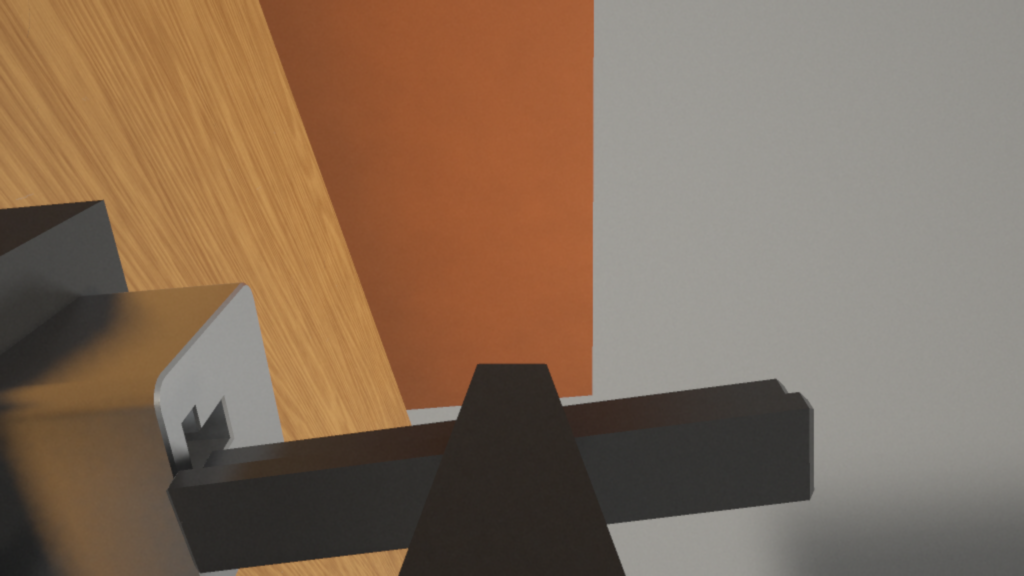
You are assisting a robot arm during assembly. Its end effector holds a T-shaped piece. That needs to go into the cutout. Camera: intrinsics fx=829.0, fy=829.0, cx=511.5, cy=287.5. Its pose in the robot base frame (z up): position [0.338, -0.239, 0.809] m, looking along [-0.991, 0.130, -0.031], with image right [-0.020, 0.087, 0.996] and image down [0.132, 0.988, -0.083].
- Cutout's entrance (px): (212, 442)
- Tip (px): (196, 499)
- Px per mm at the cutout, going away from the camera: 2.6
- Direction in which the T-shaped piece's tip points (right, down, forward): [-0.99, 0.14, 0.06]
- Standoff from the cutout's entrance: 0.5 mm
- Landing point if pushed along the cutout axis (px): (192, 499)
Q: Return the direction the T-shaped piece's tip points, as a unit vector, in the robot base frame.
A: [-0.02, 0.06, -1.00]
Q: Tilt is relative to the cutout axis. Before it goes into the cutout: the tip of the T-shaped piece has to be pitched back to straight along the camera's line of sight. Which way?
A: Toward the lens
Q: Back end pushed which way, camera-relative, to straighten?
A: Away from the camera.
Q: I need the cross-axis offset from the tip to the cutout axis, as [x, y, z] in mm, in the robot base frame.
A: [-9.5, -5.4, 0.0]
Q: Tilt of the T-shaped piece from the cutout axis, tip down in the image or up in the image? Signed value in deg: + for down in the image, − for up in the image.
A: 3
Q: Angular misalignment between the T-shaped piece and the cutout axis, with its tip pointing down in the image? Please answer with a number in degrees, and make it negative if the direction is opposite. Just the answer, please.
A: 3
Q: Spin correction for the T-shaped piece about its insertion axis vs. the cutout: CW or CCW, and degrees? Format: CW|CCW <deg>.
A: CW 3
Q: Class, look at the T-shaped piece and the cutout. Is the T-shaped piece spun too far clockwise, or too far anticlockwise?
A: anticlockwise
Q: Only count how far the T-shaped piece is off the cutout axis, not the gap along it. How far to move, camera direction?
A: 7.3 mm away from the camera.
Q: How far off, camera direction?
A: 7.3 mm too close to the camera.
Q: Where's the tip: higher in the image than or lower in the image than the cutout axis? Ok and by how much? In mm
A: 8.1 mm lower
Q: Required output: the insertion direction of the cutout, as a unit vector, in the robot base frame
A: [0.00, 0.00, -1.00]
